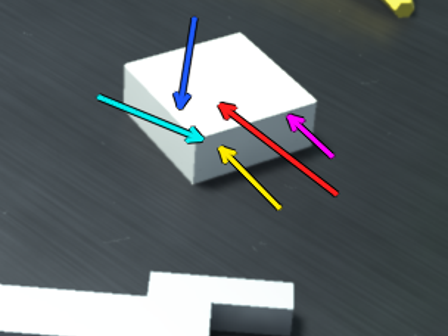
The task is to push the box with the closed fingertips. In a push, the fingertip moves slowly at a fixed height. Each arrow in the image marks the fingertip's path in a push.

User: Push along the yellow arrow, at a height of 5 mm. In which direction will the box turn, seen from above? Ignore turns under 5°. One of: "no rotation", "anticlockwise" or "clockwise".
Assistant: clockwise
